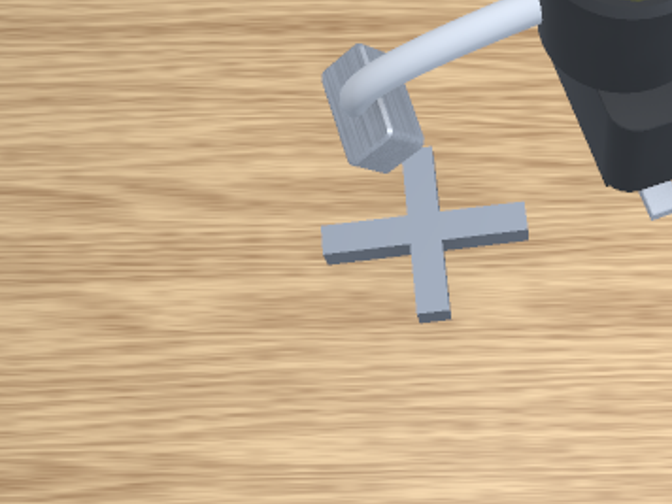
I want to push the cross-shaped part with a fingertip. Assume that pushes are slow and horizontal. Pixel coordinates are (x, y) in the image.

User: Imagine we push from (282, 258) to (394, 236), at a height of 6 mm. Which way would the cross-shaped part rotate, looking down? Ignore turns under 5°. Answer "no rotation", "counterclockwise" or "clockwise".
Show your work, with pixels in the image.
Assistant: In the image, it goes mostly right.
The center of mass is at (425, 233).
The push's line passes through the center of mass.
Pushing right, through the center of mass, slides it with almost no turn.
Answer: no rotation
